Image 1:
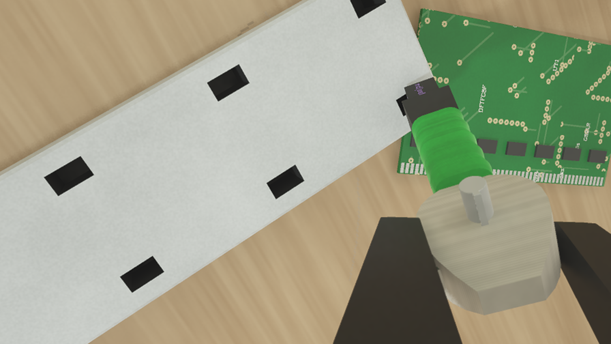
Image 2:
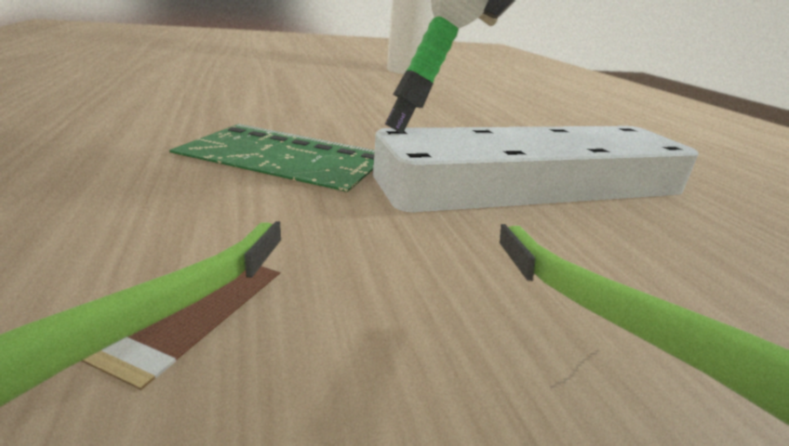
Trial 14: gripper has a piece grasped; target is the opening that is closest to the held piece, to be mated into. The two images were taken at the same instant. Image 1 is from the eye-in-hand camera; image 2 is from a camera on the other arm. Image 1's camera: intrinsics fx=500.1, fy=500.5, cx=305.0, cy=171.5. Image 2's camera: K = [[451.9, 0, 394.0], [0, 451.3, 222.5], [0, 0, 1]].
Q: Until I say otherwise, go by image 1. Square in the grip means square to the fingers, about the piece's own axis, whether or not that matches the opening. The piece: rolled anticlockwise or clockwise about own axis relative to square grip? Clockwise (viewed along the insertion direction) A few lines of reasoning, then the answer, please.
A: Across its leading end, its midline runs from (406, 93) to (434, 83)
Square in the fingers, that would run from (406, 88) to (434, 89)
So it's rolled about 24° anticlockwise
Final answer: Anticlockwise
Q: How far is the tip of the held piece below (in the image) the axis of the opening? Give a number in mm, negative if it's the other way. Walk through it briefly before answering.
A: Leading end at (420, 88), opening at (412, 100)
Gap along the axis ≈ 2.5 mm
Pushed straight in, it lands at (415, 88)
Its miss has a component of 11.8 px toward the top of the picture
Scale that way ≈ 3.37 px/mm
Offset = 11.8 / 3.37 = 3.5 mm
Final answer: -3.5
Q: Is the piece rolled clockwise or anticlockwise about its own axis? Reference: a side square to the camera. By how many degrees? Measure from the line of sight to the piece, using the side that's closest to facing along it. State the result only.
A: Clockwise, 6 degrees
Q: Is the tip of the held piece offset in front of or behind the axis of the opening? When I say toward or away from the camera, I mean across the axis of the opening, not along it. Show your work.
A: Image 1: leading end at (420, 88), opening at (412, 100)
Image 2: leading end at (393, 129), opening at (396, 132)
Let g be the gap along the axis, d the offset away from image 1's camera, and s the offset downward in image 1
s ≈ -3.5 mm
In image 1 it looks 1.9 mm out along the axis: 0.52 g + 0.86 d + 0.02 s = 1.9
In image 2 it looks 1.5 mm out along the axis: 0.96 g + 0.07 d + 0.28 s = 1.5
Solving: g = 2.5 mm, d = 0.8 mm
Final answer: Behind
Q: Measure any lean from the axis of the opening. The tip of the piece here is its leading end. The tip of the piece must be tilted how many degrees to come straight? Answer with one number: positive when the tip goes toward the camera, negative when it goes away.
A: +18°
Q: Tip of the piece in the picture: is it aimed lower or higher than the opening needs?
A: higher
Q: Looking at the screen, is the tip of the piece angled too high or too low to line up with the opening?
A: Too high
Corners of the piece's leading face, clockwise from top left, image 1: (404, 87), (432, 77), (436, 90), (408, 99)
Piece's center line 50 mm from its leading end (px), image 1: (463, 185)
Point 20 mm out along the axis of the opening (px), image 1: (452, 103)
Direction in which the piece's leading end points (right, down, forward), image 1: [0.01, -0.55, 0.83]
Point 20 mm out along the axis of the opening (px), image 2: (400, 90)
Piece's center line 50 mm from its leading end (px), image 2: (442, 30)
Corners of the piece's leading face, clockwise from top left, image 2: (384, 124), (387, 125), (402, 133), (399, 132)
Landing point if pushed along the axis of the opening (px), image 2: (393, 134)
